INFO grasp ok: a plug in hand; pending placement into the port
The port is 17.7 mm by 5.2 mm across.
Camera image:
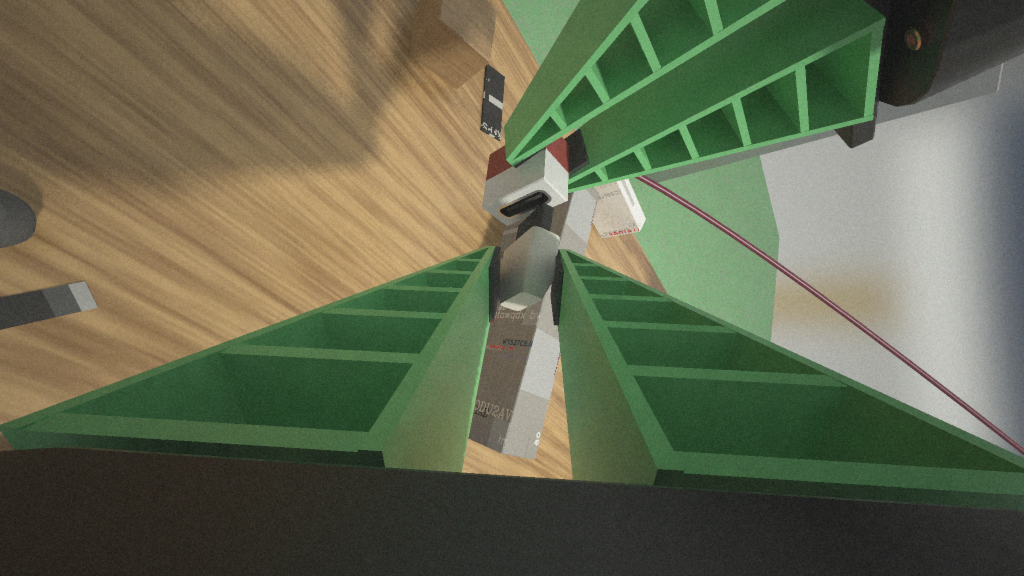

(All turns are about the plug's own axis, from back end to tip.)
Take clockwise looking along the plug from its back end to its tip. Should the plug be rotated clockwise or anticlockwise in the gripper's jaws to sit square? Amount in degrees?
anticlockwise, 29°
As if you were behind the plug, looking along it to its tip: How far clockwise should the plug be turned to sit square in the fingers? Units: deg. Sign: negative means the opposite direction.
-29
